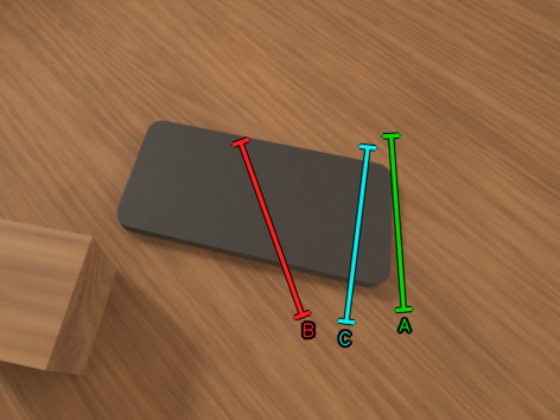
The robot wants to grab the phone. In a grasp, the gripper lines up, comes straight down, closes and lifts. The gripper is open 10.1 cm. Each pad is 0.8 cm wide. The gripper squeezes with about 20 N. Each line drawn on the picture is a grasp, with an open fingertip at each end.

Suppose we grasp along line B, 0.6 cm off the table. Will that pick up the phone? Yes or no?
No
